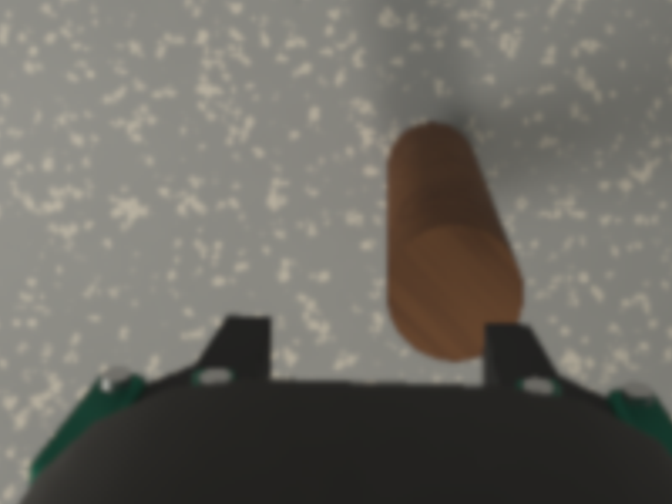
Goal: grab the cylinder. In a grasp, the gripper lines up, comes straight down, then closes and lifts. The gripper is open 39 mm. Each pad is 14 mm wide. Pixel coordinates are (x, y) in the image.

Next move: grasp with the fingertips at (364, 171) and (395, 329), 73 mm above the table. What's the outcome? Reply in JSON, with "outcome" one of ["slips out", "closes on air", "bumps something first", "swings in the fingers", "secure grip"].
{"outcome": "slips out"}
